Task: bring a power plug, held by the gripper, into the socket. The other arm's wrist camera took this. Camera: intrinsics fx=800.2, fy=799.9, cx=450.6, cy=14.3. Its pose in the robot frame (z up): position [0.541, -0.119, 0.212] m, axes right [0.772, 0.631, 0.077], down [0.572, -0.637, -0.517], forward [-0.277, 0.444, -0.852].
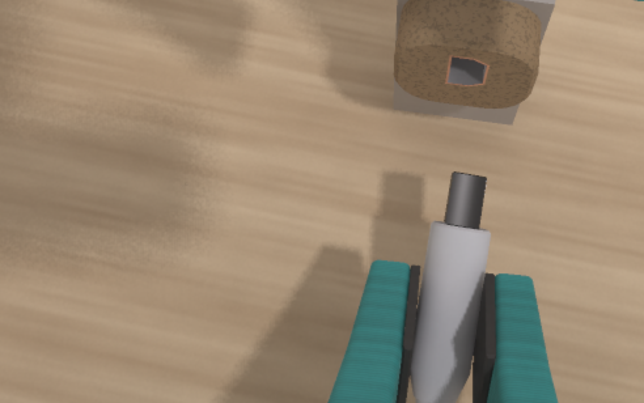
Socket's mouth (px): (467, 72)
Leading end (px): (469, 174)
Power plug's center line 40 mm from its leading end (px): (439, 361)
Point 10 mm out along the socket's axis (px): (462, 112)
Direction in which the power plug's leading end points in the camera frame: [0.16, -0.96, 0.21]
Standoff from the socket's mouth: 19 mm
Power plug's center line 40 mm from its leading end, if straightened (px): (449, 364)
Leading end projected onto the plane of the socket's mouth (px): (476, 99)
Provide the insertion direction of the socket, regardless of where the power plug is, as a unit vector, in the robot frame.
[-0.54, 0.84, 0.00]
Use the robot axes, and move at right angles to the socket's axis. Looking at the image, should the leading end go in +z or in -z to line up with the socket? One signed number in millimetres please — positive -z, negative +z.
-13
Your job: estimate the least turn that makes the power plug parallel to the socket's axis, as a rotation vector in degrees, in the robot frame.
[-16, -11, 2]
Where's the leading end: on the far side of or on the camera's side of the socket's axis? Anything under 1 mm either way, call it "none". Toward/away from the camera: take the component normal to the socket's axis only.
Far side
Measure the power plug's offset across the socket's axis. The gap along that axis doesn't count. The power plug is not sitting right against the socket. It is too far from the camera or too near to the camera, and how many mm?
Too far from the camera, by 14 mm.
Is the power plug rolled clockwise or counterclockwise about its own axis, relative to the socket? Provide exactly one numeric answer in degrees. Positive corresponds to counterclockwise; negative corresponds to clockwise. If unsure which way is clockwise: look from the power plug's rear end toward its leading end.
0
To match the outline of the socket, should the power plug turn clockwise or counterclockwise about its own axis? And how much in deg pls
0°
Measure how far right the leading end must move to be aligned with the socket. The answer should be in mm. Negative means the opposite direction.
-3
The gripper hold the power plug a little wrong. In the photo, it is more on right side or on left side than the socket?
Right side
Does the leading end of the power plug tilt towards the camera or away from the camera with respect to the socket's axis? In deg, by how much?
Towards, 19°
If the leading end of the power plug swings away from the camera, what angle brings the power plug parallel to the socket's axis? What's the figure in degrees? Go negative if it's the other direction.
19
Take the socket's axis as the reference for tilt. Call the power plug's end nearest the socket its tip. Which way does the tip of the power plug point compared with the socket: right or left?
Right
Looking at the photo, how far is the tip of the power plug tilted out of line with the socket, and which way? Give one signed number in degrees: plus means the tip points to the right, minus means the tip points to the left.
3°
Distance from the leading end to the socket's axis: 14 mm
